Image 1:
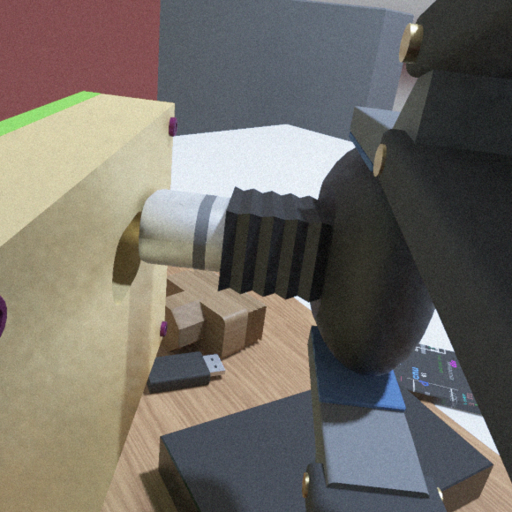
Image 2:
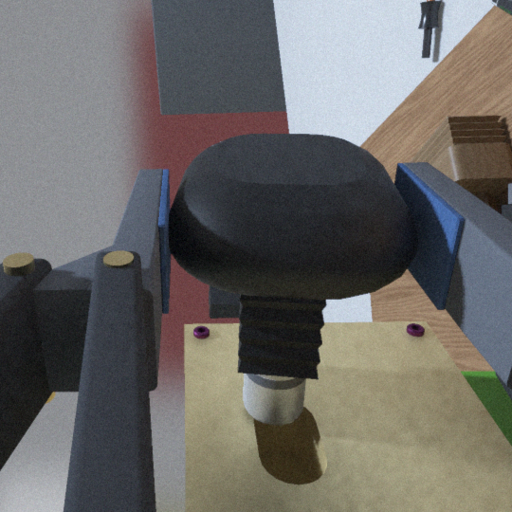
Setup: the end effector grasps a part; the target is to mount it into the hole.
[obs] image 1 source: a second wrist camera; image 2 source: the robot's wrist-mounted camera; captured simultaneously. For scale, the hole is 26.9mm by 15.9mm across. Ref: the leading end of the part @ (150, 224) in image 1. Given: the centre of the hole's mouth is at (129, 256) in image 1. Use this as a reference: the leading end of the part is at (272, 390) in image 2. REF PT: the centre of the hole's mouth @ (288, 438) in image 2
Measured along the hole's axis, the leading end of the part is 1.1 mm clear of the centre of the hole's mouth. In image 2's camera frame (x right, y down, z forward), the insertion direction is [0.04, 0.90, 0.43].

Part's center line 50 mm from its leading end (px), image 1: (351, 248)
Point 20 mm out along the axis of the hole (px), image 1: (220, 267)
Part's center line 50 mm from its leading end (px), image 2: (283, 225)
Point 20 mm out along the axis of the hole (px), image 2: (293, 375)
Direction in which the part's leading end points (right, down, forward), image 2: [0.04, 0.90, 0.43]
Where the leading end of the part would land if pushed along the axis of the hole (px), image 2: (272, 393)
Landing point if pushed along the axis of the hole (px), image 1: (146, 223)
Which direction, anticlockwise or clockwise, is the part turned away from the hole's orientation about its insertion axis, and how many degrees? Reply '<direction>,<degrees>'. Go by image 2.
clockwise,8
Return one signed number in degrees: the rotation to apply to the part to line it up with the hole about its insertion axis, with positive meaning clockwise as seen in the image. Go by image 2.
-8
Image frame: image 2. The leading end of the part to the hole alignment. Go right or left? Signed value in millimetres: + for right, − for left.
5
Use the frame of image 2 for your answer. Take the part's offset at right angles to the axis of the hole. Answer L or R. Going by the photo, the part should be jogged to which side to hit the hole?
R
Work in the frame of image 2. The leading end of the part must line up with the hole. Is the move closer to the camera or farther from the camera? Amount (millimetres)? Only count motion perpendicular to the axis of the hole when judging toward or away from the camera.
Closer, 15 mm
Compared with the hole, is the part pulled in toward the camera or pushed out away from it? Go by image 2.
Pushed out
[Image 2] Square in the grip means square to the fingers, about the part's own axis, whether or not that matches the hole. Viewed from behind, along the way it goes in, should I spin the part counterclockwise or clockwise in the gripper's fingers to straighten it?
counterclockwise
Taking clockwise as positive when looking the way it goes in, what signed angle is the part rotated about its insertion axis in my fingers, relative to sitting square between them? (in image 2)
8°
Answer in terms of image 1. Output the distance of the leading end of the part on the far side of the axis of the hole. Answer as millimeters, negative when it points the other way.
14
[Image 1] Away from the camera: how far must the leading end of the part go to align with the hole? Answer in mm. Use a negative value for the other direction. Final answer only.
-14
